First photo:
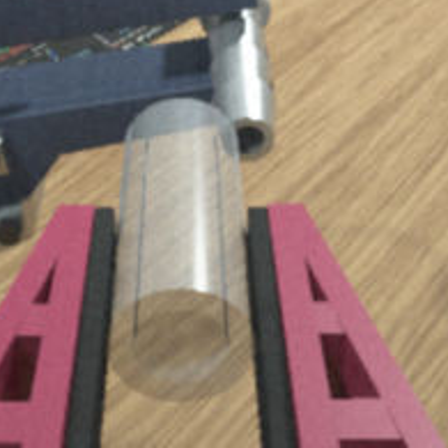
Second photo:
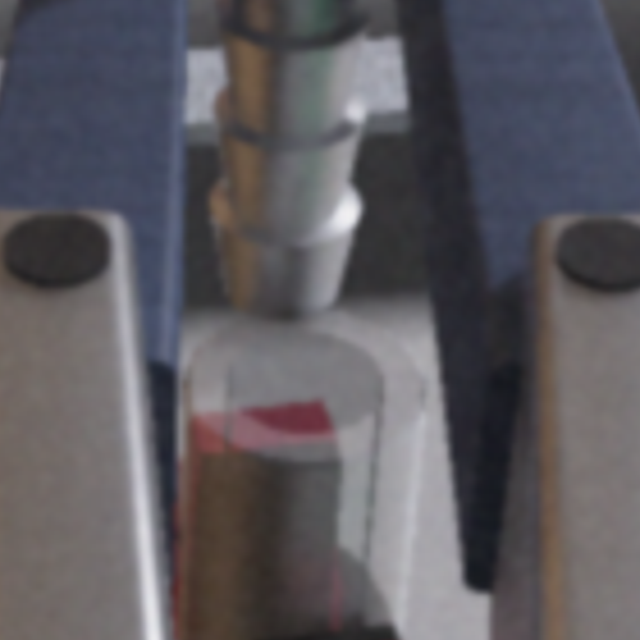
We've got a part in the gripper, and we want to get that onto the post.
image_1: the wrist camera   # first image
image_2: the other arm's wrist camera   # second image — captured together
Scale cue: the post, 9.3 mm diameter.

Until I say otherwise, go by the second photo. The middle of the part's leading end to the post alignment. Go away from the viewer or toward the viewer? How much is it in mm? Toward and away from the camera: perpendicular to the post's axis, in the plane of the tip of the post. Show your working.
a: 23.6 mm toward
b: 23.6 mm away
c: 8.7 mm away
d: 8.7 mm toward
The second photo: leading end at [305, 381], post at [280, 286]
The first photo: leading end at [181, 144], post at [247, 140]
Let g be the gap along the axis, d the offset away from the second photo's camera, and s the offset to the right in the second photo
s ≈ 1.9 mm
In the second photo it looks 5.8 mm out along the axis: 0.78 g - 0.63 d + 0.01 s = 5.8
In the first photo it looks -8.9 mm across the axis (right is positive): 0.99 d - 0.13 s = -8.9
Solving: g = 0.4 mm, d = -8.7 mm
=> c
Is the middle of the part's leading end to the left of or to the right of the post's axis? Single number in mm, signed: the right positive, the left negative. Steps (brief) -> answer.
Leading end at [305, 381], post at [280, 286]
Gap along the axis ≈ 0.4 mm
Pushed straight on, it lands at [305, 376]
Its miss has a component of 30.1 px to the right
Scale that way ≈ 15.85 px/mm
Offset = 30.1 / 15.85 = 1.9 mm
=> 1.9
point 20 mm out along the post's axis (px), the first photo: [262, 275]
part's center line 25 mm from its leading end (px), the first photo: [180, 326]
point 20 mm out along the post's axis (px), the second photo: [269, 506]
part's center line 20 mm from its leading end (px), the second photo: [291, 602]
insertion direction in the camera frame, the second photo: [0.00, -0.89, -0.46]
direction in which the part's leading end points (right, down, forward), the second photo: [0.00, -0.89, -0.46]
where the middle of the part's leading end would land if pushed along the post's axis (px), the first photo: [181, 142]
